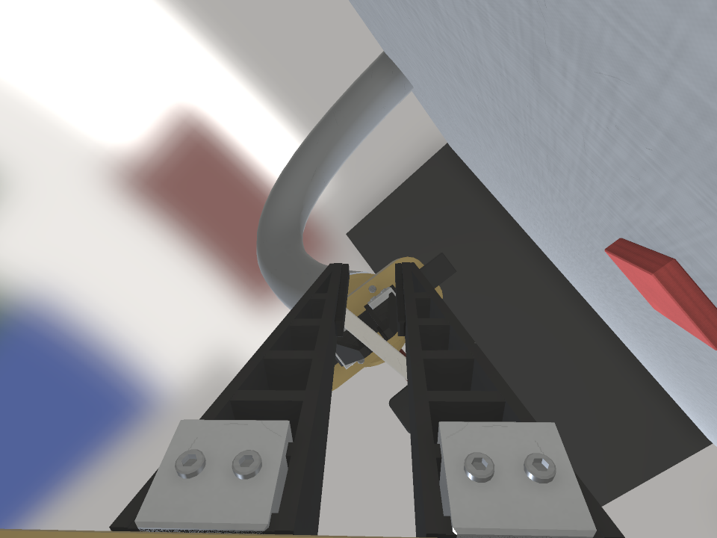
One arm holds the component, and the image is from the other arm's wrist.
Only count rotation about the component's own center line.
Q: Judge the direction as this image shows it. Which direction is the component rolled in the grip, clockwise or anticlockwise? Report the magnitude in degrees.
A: anticlockwise, 13 degrees
